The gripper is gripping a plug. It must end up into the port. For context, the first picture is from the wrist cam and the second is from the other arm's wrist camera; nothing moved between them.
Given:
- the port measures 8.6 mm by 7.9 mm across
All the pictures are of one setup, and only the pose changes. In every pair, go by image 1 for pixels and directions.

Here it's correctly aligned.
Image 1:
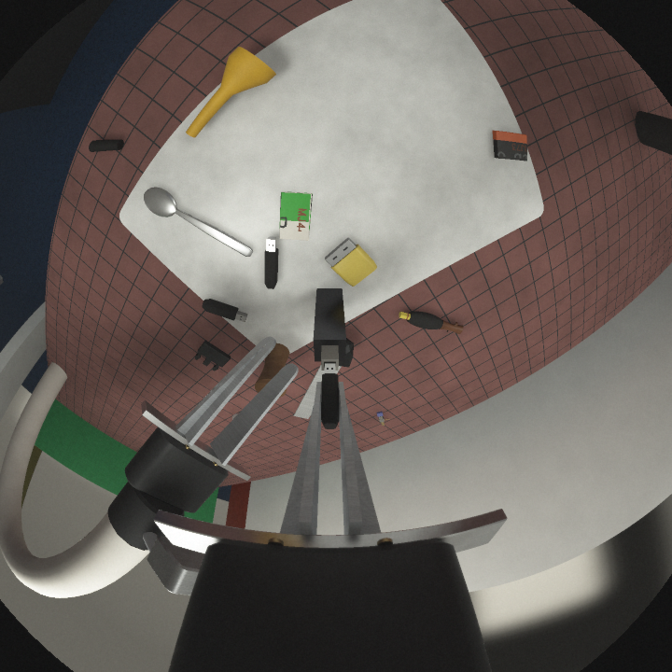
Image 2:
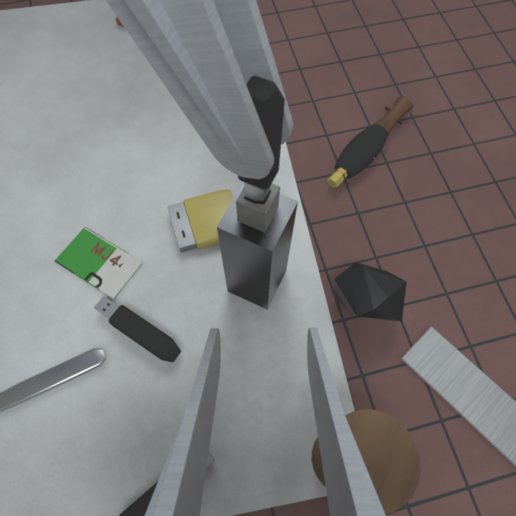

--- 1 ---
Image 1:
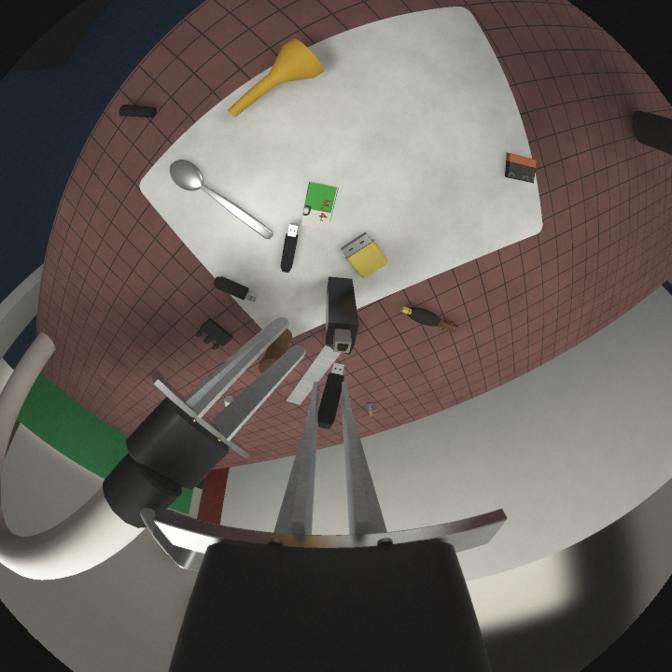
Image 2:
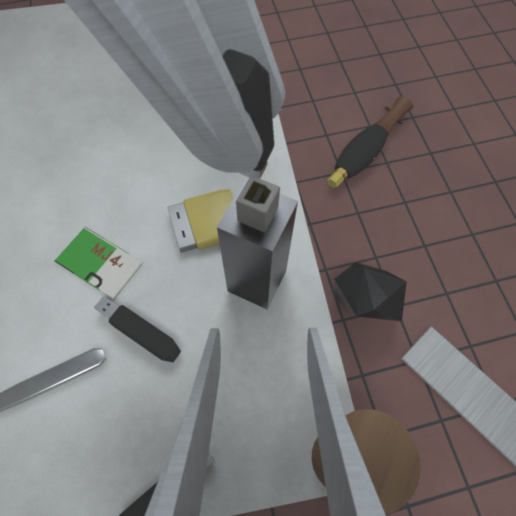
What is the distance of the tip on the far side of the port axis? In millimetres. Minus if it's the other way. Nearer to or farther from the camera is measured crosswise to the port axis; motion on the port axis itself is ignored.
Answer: 0
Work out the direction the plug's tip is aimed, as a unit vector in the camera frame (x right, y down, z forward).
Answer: [0.21, -0.66, 0.72]

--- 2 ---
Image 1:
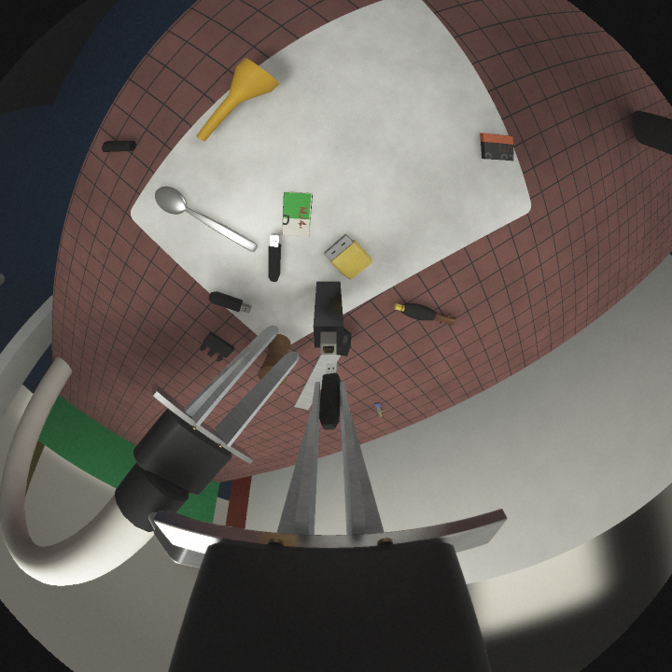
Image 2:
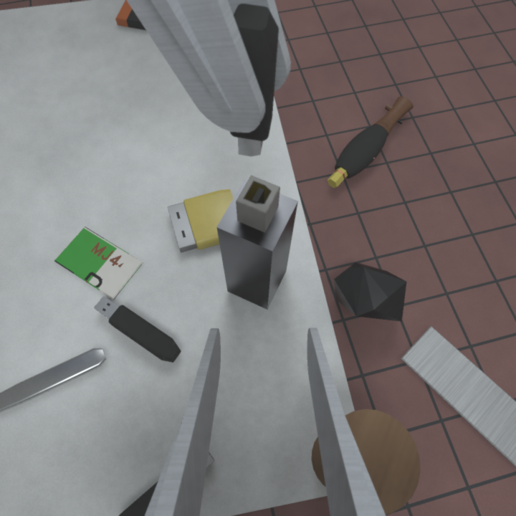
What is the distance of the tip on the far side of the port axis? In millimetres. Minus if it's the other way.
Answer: -4
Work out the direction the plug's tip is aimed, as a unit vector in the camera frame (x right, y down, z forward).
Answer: [0.07, -0.70, 0.71]

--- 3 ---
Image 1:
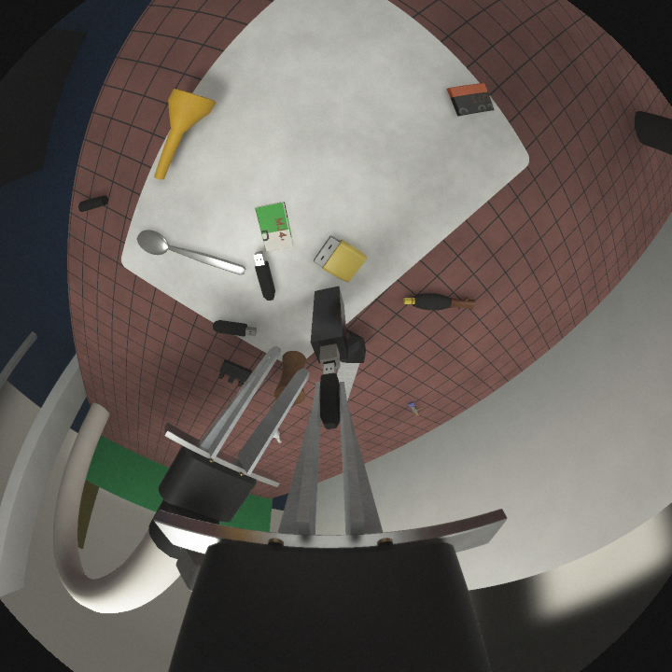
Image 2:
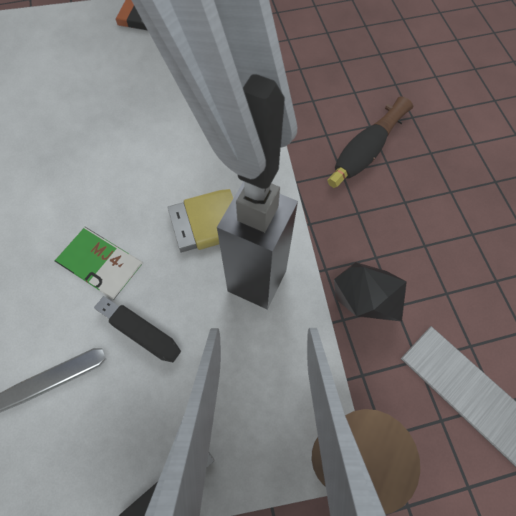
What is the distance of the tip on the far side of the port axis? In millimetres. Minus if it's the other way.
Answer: 0
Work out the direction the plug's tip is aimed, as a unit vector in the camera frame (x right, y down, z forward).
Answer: [0.00, -0.67, 0.74]
